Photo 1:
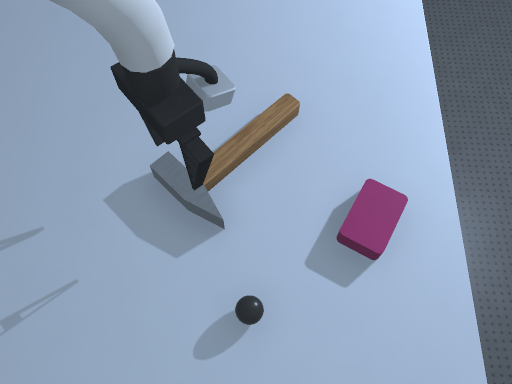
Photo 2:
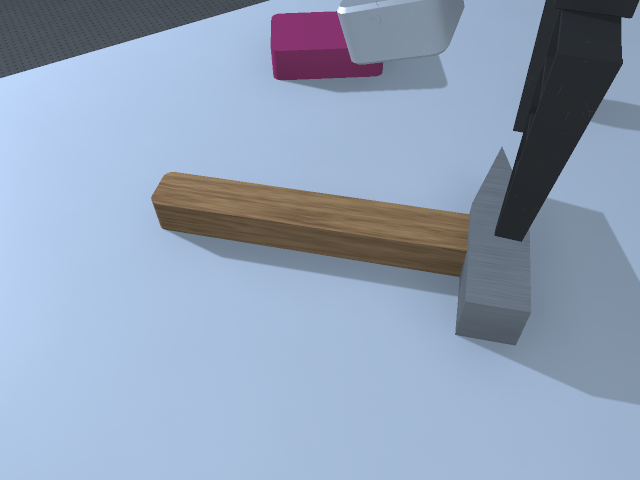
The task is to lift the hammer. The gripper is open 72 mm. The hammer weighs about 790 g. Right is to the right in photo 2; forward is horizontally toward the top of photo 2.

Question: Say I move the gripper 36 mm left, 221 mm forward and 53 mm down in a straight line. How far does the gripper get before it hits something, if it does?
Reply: All the way
